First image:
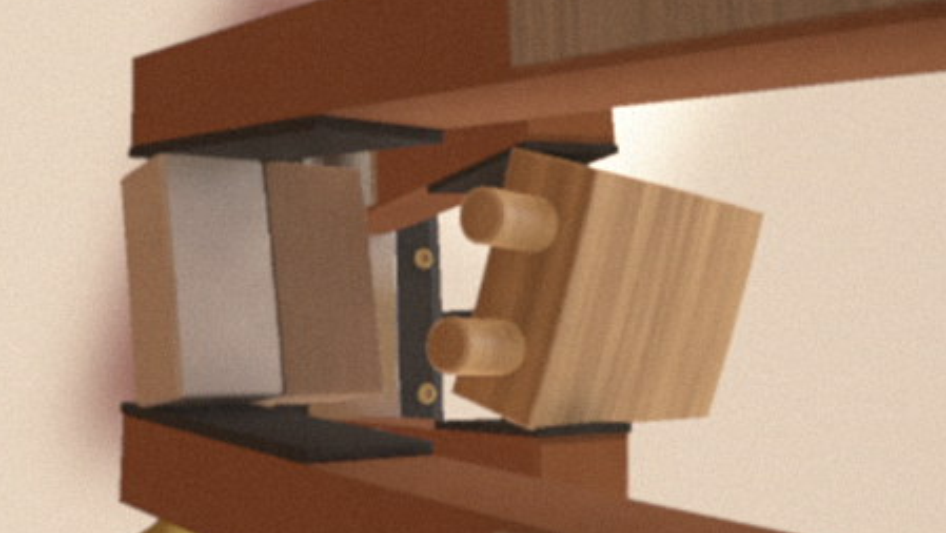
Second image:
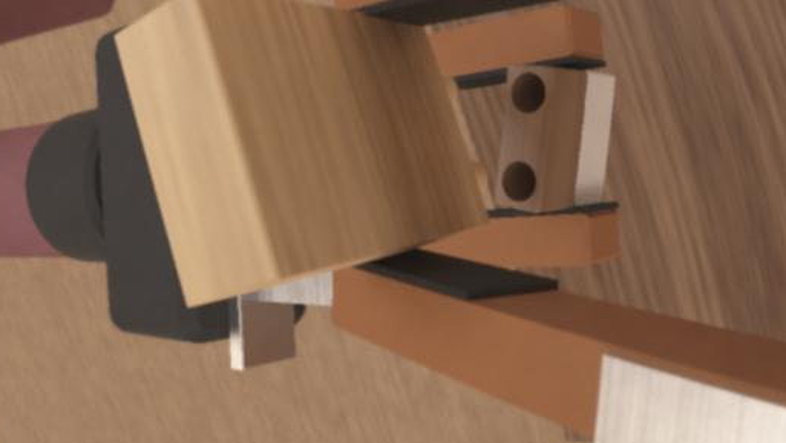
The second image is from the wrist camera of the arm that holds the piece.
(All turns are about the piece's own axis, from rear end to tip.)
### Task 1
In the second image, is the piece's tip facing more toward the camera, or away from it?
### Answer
away

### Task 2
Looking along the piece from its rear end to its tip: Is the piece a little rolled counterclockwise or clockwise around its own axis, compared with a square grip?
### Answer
counterclockwise
